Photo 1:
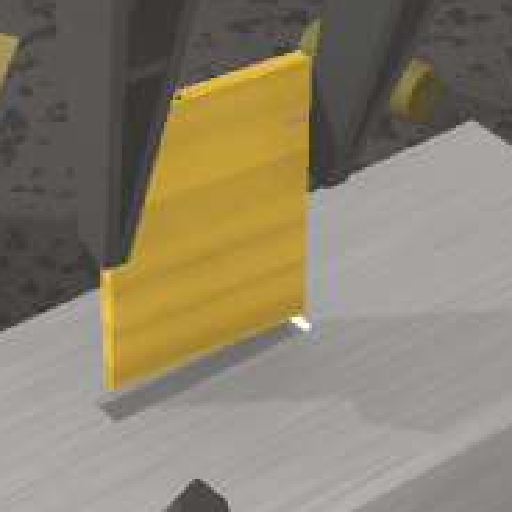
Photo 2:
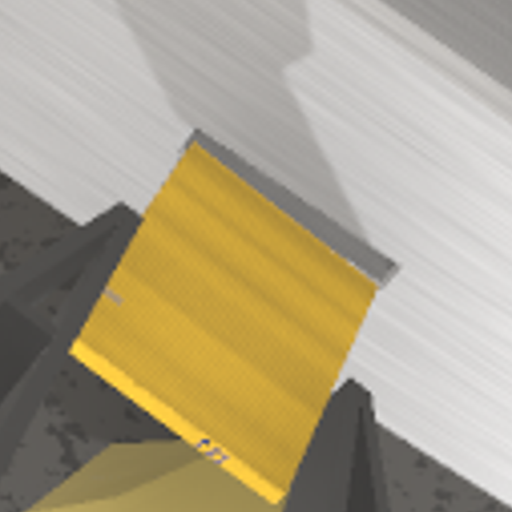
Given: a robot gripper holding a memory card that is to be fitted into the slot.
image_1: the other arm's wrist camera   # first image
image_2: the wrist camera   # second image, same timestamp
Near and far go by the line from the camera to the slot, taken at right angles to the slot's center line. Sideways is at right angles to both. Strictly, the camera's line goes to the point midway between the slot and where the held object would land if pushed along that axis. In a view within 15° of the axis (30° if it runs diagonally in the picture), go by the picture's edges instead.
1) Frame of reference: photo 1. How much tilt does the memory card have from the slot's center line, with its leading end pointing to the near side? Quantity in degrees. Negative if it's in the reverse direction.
2
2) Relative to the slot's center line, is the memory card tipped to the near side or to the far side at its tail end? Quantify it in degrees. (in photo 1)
2 deg to the far side
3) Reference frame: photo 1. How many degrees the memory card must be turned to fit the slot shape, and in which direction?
4° counterclockwise
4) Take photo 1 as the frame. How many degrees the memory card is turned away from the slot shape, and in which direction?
4° clockwise
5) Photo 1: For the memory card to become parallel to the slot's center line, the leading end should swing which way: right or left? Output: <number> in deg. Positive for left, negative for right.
1
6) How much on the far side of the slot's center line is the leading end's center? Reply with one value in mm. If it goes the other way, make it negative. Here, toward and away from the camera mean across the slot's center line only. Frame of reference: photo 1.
0
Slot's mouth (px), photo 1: (205, 363)
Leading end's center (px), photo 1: (206, 347)
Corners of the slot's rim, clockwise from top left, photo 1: (100, 401), (287, 311), (304, 326), (117, 417)
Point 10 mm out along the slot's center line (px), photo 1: (206, 287)
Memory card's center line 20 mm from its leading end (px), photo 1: (206, 187)
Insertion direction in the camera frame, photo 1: [-0.02, 0.88, 0.48]
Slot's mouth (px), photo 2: (287, 208)
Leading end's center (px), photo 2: (282, 219)
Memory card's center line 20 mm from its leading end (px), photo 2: (215, 338)
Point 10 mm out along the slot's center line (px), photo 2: (259, 262)
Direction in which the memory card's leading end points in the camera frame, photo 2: [0.18, -0.50, 0.85]
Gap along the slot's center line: 2 mm
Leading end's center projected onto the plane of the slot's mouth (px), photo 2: (288, 207)
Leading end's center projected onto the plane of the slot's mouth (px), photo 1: (205, 363)
